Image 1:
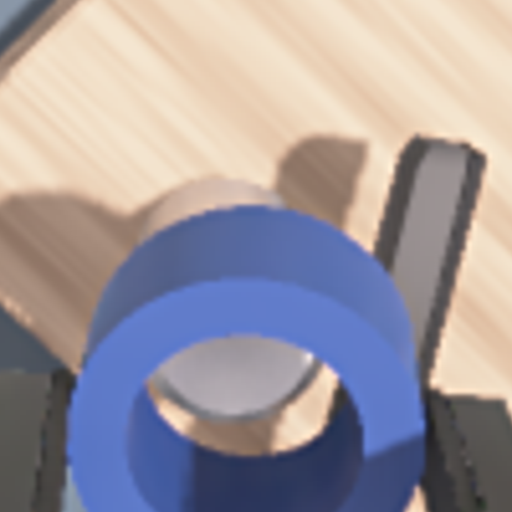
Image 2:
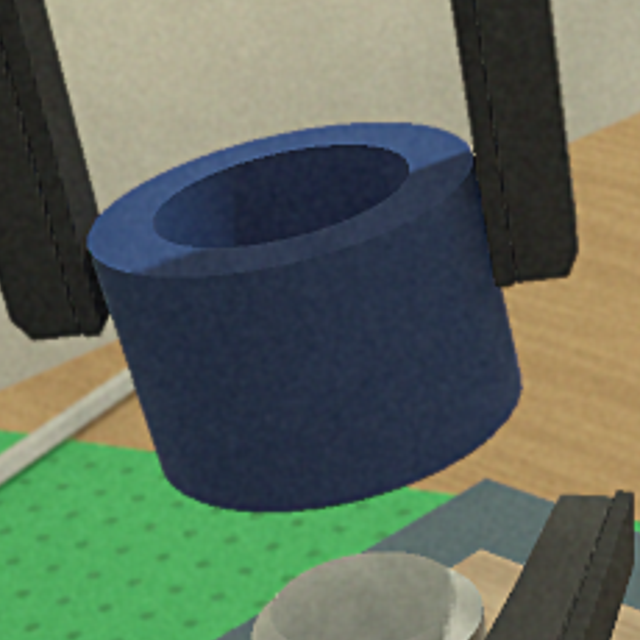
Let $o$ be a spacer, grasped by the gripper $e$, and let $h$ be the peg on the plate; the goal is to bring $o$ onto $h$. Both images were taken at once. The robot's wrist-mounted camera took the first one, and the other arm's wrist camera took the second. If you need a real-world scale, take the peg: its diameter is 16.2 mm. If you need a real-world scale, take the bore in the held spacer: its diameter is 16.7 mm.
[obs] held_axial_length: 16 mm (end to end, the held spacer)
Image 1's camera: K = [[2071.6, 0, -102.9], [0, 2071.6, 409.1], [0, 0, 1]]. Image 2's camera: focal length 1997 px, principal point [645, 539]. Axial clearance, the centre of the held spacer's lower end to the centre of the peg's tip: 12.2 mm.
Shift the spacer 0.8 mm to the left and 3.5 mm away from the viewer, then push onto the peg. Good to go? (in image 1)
No. Swing the spacer's rear end 5° to the right, pivoting on its leading end. Then make that move, and guide it straight on.
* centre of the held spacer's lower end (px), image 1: [248, 357]
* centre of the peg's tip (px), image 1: [235, 342]
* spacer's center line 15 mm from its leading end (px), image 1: [243, 436]
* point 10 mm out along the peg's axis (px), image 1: [243, 389]
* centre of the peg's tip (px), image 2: [364, 600]
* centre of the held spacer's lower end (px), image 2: [343, 420]
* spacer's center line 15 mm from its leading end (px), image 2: [287, 215]
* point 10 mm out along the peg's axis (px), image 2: [343, 474]
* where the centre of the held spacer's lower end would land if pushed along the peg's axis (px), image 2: [368, 572]
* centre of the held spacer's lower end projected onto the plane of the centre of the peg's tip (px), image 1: [238, 302]
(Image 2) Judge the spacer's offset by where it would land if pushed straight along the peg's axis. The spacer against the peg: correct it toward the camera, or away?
toward the camera
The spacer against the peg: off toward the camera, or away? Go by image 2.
away
